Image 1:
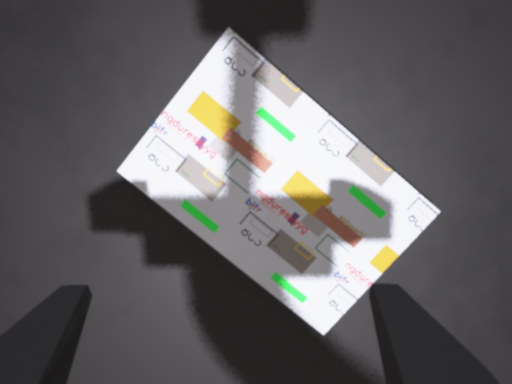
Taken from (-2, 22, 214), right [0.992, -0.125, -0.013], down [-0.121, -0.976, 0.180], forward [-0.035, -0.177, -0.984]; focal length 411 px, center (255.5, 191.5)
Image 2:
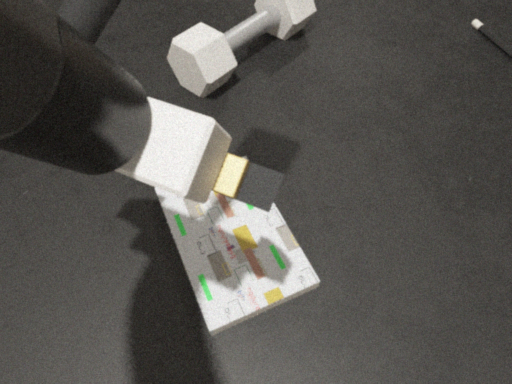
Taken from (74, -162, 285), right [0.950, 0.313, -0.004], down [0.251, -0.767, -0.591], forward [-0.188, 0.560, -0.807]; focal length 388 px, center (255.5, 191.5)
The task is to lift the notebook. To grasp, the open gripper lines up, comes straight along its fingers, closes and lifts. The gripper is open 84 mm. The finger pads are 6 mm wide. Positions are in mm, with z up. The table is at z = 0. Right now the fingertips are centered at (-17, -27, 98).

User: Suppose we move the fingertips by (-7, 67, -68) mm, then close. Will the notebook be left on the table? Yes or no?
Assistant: Yes

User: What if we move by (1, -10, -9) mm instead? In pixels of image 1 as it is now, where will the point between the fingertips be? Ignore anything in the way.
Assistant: (239, 305)

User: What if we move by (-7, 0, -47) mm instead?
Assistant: (222, 243)
